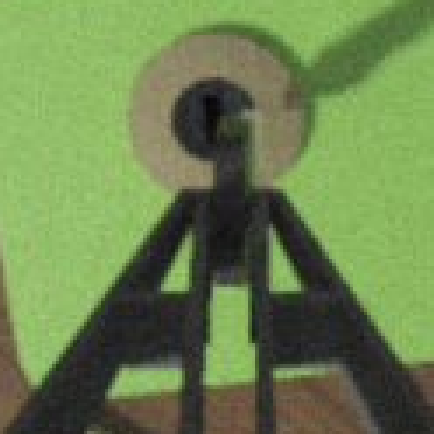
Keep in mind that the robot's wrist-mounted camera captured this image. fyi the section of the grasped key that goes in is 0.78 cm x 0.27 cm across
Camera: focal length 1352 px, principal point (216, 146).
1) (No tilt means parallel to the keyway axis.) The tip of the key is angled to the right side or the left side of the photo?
It is angled to the right side.
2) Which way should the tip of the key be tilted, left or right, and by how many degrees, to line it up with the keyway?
Left, 3 degrees
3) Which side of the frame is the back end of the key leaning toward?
Left
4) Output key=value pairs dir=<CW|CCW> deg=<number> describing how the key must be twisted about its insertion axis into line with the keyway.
dir=CCW deg=7
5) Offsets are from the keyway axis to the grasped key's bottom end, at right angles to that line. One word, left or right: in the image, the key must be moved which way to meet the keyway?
left
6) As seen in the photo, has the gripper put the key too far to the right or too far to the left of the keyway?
It has put it too far to the right.
